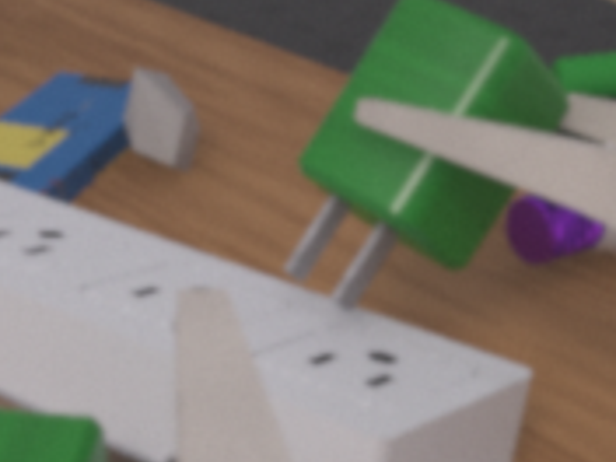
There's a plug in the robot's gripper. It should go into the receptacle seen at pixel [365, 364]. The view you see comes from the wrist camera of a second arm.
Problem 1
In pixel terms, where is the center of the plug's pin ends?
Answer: (327,298)

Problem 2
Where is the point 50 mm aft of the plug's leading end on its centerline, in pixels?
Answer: (468,81)

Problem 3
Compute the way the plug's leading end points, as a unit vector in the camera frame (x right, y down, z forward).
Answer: [-0.53, 0.84, 0.12]

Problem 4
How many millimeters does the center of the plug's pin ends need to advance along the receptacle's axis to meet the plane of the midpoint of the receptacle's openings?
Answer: 5 mm

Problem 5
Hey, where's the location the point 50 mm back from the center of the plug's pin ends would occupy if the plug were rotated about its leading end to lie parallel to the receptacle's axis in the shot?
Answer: (371,45)

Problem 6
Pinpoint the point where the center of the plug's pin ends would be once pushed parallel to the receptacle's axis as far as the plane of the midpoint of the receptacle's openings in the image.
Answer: (323,322)

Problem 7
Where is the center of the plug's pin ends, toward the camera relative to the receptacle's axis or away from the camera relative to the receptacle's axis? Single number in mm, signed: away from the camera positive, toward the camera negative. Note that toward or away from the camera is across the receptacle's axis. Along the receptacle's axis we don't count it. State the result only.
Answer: 20

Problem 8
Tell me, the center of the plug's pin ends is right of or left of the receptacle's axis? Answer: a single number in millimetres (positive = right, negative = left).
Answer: -9

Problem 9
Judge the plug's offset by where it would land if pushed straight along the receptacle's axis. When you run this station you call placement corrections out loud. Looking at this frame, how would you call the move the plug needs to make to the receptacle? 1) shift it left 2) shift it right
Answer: 2

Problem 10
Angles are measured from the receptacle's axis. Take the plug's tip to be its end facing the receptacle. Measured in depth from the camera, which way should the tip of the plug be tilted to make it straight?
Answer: Away from the camera

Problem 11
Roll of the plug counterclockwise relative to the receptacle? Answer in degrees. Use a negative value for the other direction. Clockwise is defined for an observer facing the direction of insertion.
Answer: -4

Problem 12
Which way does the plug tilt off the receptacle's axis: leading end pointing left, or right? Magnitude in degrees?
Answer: Left, 23°
